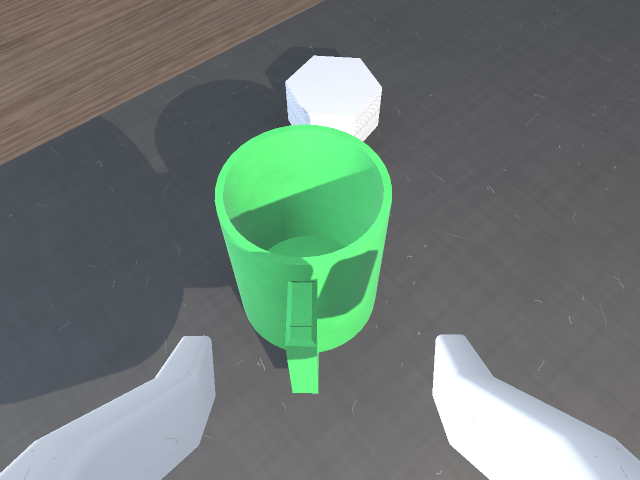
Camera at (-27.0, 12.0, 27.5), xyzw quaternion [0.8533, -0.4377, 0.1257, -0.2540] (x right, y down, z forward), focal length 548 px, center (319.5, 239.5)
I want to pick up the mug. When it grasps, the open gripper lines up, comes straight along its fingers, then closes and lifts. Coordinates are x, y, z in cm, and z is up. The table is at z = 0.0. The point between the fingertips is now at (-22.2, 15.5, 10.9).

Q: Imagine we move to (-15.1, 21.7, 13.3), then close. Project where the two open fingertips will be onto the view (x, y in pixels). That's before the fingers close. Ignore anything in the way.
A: (203, 102) and (390, 100)

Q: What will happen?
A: The fingers miss it, and close on air.
